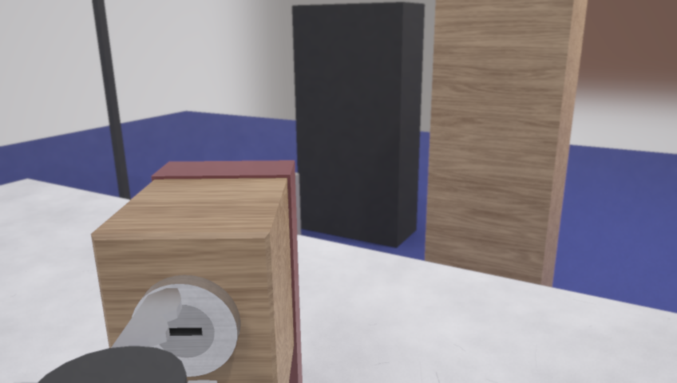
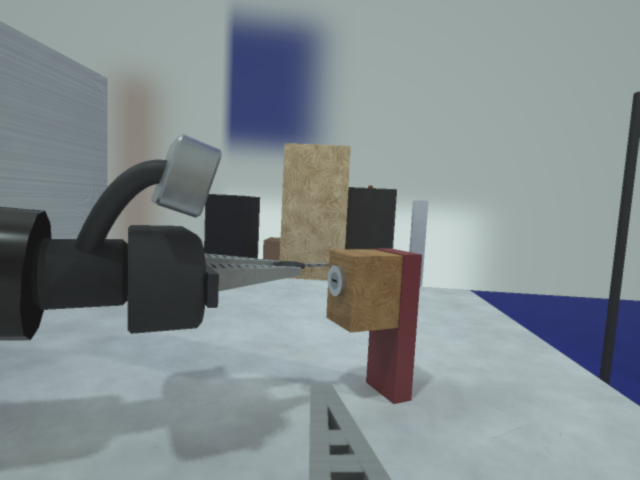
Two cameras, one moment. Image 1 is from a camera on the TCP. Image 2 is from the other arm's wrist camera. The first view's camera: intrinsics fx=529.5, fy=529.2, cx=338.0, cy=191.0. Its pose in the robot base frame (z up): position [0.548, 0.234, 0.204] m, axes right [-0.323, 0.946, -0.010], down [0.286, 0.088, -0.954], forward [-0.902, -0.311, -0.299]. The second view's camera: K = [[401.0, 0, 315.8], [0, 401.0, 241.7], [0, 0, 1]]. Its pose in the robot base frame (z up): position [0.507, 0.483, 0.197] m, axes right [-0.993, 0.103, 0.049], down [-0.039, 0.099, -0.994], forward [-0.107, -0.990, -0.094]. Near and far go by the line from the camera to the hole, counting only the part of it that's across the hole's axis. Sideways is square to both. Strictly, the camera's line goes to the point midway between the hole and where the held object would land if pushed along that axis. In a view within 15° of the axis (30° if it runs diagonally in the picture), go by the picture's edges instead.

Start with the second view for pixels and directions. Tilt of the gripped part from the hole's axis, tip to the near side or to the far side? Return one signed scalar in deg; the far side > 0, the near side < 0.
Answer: 0
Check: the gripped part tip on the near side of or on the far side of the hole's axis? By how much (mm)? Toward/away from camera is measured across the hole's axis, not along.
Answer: 2.9 mm to the near side
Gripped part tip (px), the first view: (172, 292)
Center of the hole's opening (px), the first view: (184, 331)
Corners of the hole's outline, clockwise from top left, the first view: (165, 327), (201, 327), (202, 335), (166, 335)
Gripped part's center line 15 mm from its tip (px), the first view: (148, 330)
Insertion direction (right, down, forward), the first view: [0.00, -0.30, 0.95]
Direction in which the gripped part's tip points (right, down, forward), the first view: [0.00, -0.30, 0.95]
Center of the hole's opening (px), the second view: (334, 280)
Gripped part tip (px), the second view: (329, 264)
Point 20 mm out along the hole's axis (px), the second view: (312, 281)
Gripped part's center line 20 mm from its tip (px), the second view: (306, 264)
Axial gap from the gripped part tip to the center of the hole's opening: 6.0 mm
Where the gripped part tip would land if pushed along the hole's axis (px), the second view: (335, 264)
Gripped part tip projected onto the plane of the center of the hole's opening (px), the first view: (179, 279)
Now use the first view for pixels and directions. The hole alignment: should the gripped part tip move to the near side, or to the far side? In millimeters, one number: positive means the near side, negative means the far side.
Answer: -11.9
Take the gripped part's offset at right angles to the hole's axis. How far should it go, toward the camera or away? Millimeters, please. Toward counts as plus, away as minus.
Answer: -11.9 mm
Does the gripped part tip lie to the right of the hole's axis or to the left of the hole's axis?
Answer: Left
